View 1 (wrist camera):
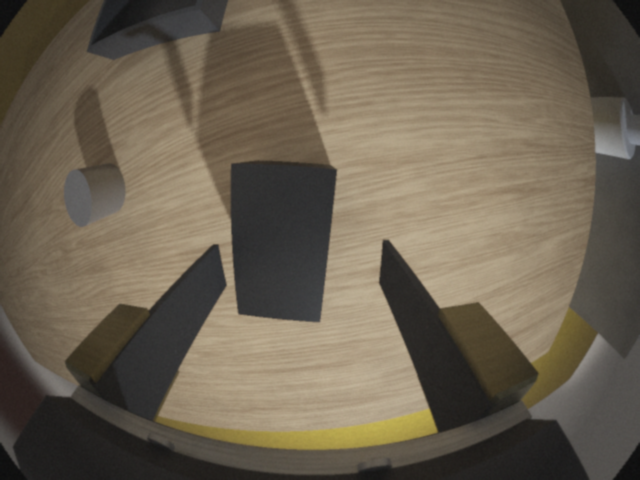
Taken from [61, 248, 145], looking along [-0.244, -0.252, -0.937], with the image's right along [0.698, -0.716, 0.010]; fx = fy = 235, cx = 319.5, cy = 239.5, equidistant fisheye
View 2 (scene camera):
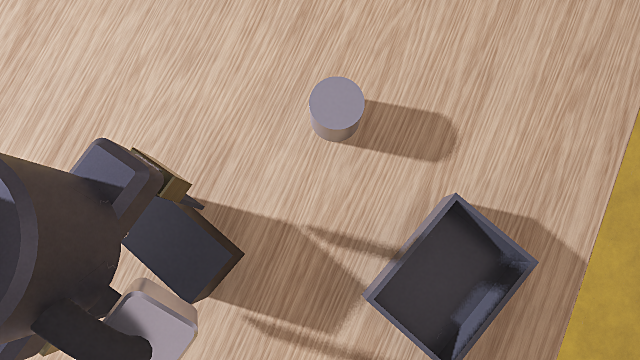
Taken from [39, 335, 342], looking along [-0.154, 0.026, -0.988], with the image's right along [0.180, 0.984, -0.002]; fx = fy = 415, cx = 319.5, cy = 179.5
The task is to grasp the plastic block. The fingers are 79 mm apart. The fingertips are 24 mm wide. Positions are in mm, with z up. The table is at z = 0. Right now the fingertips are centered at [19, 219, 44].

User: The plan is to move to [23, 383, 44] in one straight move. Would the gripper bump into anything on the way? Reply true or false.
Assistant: true

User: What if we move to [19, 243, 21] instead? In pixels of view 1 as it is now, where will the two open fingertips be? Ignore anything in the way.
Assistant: [206, 221] and [342, 216]

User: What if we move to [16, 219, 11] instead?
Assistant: [239, 244] and [364, 241]

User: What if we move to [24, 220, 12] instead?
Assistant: [245, 236] and [373, 233]
